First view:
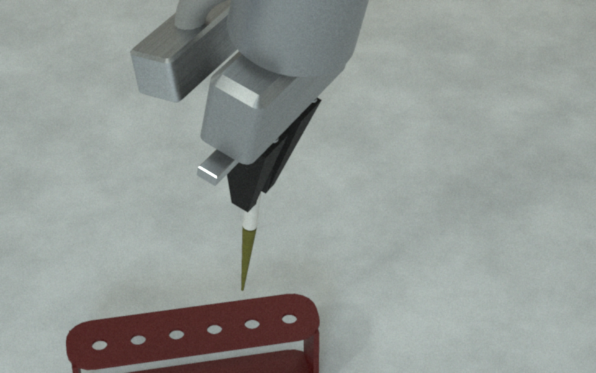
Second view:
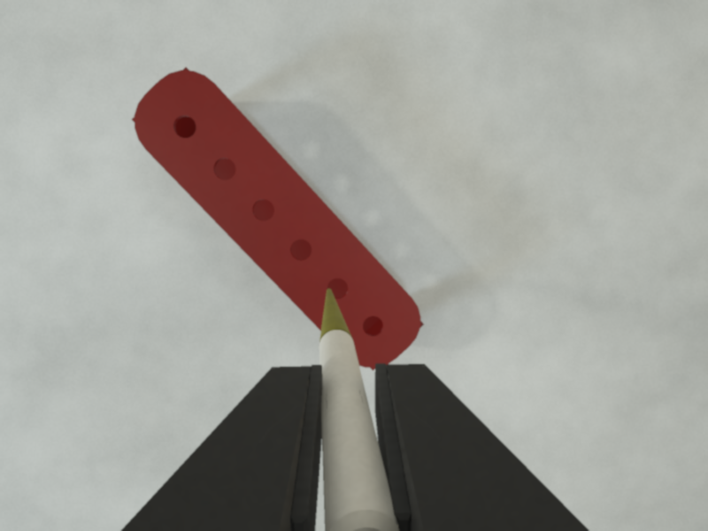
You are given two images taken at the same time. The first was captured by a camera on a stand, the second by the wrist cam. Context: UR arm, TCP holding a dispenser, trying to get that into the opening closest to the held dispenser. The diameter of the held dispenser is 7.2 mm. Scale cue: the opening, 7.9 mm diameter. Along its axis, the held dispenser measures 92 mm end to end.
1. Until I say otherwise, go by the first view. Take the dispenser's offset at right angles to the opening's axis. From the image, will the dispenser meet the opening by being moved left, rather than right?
No
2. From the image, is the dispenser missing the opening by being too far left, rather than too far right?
Yes
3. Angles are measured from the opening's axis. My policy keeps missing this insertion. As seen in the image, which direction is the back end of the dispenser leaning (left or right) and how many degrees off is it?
Right, 6.3 degrees
